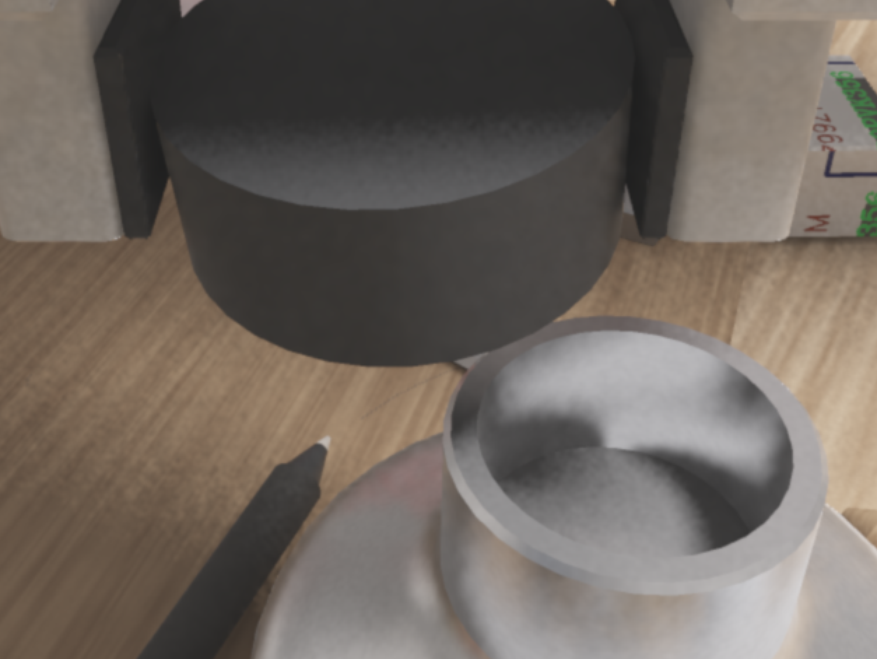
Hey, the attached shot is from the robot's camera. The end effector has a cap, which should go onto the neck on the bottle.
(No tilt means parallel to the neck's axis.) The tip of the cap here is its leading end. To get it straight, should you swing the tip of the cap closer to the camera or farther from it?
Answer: closer

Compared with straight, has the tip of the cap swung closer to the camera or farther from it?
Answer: farther

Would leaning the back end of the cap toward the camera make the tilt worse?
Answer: Yes

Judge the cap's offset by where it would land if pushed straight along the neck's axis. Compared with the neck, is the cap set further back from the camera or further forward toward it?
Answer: Further back

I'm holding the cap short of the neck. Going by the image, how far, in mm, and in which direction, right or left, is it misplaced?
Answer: 19.8 mm, left

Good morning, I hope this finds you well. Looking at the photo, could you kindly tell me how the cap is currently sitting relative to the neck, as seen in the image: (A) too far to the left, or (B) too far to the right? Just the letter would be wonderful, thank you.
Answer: A

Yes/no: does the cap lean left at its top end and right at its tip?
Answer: yes
